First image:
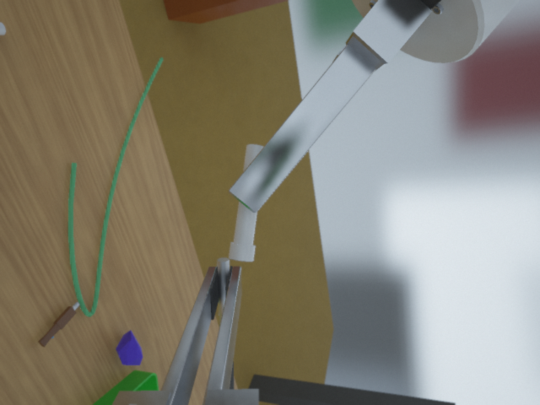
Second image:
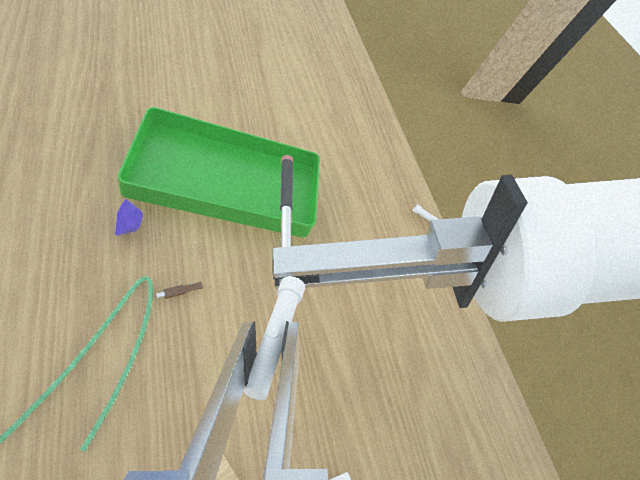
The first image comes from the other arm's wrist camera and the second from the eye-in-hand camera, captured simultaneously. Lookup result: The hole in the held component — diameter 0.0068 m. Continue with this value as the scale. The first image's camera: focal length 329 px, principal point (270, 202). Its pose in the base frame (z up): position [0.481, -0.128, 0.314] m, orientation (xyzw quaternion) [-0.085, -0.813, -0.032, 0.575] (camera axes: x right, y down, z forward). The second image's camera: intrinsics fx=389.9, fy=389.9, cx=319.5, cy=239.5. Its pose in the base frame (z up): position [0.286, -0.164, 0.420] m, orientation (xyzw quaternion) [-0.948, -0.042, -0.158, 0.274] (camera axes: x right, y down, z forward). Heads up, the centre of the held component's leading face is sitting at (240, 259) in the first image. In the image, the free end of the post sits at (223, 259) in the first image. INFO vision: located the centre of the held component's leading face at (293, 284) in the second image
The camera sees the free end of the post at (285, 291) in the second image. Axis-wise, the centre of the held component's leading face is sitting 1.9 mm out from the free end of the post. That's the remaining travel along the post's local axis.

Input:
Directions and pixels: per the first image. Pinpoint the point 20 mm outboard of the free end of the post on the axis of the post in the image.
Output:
(222, 223)

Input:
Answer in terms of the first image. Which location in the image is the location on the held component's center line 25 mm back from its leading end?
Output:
(247, 211)

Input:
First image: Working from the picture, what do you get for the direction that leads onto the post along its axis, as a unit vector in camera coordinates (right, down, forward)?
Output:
[0.00, 0.98, 0.18]

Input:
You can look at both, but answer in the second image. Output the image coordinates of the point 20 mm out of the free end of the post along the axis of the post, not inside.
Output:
(284, 325)

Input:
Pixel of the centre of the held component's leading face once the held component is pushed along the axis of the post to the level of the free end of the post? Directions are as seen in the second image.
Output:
(293, 281)

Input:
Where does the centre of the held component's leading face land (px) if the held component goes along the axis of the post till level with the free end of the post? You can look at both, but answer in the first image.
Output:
(241, 263)

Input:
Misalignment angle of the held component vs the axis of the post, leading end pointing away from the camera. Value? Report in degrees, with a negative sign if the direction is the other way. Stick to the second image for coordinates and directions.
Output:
7

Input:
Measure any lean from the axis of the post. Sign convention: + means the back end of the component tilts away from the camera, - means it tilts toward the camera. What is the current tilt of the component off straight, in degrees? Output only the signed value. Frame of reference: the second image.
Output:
-7

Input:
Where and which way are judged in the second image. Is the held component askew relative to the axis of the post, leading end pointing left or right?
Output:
right

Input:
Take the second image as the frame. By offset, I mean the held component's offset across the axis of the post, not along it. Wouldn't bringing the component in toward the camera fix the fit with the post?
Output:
No

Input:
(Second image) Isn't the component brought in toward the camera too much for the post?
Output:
Yes

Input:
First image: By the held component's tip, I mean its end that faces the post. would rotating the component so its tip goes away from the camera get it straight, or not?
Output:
yes

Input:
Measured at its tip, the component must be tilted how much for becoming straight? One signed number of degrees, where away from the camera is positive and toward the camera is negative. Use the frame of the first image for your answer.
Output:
+14°

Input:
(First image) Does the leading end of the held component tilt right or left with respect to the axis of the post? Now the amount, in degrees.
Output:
9 degrees left

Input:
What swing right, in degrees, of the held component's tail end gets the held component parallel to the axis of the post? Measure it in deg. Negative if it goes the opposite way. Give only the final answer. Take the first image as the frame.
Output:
-9
